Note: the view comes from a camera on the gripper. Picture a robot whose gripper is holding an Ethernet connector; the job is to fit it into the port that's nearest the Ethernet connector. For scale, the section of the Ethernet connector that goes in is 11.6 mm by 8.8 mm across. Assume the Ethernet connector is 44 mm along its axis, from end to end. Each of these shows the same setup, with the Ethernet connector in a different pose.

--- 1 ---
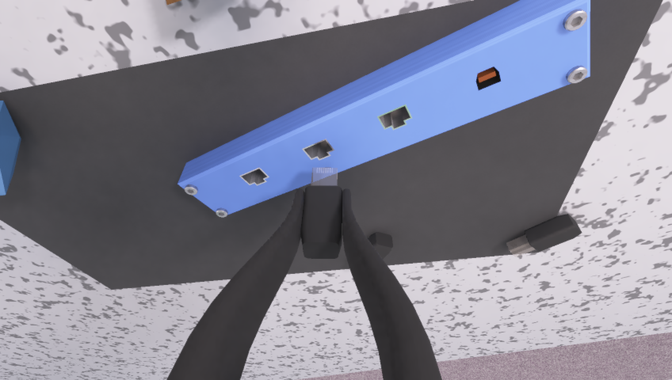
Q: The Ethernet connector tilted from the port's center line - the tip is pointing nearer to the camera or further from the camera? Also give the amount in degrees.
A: Further, 4.0 degrees
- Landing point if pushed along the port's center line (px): [325, 158]
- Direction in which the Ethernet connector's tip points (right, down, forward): [0.01, -0.71, 0.71]

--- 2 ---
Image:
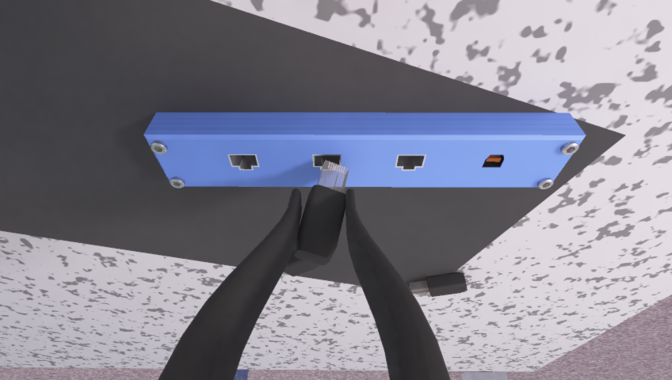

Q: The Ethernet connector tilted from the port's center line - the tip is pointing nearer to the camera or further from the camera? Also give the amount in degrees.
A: Nearer, 10.8 degrees
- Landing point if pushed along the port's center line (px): [335, 161]
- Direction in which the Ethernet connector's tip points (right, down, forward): [0.21, -0.84, 0.49]

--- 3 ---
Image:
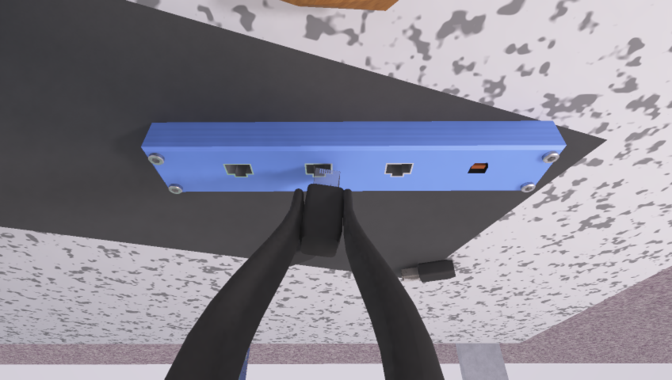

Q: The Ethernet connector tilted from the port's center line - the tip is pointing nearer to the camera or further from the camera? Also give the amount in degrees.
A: Further, 13.2 degrees
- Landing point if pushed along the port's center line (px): [327, 167]
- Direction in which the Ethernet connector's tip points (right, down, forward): [0.05, -0.65, 0.76]

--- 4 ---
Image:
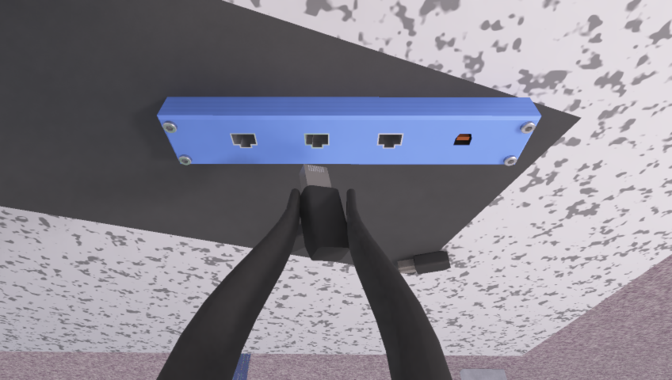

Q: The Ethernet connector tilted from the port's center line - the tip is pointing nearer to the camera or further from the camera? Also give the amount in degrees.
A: Nearer, 1.9 degrees
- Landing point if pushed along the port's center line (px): [315, 131]
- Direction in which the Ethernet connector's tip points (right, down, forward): [-0.19, -0.77, 0.60]

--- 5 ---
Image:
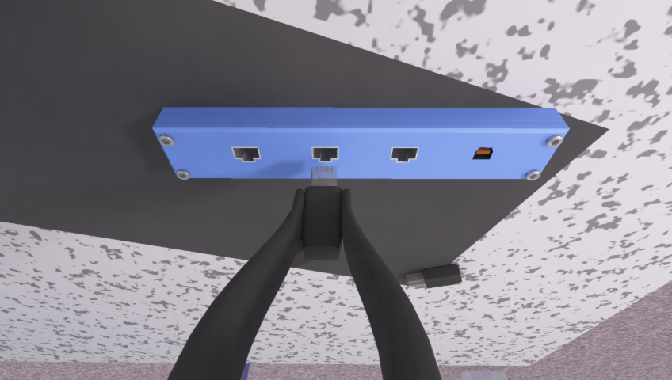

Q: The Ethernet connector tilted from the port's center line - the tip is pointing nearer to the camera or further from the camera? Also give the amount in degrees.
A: 0.0 degrees
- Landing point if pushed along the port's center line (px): [325, 153]
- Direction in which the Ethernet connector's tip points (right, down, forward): [0.01, -0.76, 0.66]

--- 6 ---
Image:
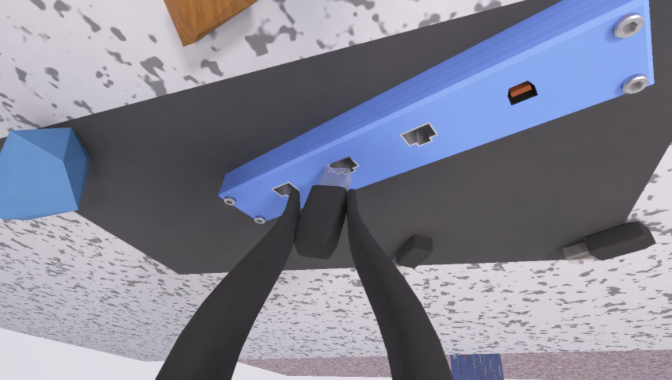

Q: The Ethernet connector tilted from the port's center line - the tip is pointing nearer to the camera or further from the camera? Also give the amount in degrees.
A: Further, 6.9 degrees
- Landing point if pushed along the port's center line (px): [339, 167]
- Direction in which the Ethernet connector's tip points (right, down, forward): [0.24, -0.70, 0.67]
